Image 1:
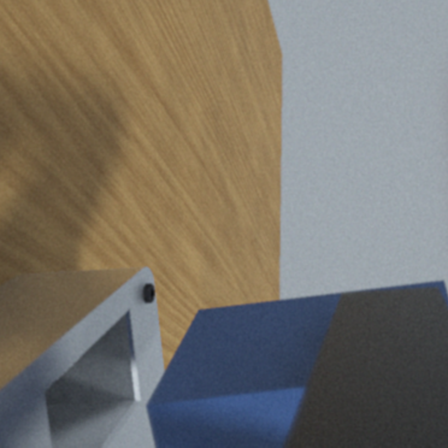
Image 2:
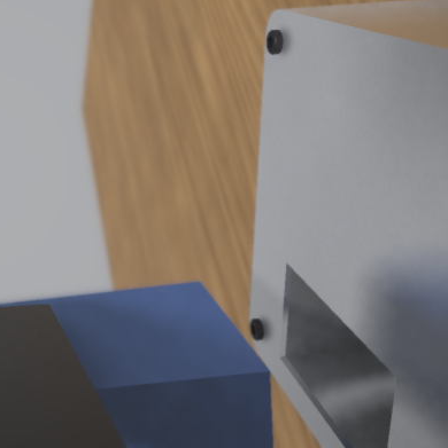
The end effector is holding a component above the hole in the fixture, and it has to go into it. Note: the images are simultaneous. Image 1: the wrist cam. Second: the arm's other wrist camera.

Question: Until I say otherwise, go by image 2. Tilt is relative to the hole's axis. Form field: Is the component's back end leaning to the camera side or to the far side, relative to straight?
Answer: The back end leans 2° to the far side.

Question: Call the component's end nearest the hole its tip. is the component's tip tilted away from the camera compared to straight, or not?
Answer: no

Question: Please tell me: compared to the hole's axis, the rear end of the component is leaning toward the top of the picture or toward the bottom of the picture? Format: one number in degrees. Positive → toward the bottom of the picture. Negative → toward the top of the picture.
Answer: 3

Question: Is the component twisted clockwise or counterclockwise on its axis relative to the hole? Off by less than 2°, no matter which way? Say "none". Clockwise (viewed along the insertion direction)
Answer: Counterclockwise
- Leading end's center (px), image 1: (185, 395)
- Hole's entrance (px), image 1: (99, 397)
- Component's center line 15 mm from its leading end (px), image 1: (271, 385)
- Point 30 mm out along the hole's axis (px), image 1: (273, 387)
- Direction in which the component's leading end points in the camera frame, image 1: [-0.99, 0.13, 0.04]
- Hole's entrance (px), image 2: (328, 365)
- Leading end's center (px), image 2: (232, 368)
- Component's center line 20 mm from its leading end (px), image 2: (104, 382)
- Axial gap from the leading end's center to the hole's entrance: 15 mm
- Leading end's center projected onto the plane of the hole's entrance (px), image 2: (328, 363)
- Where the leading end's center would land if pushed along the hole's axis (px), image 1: (99, 399)
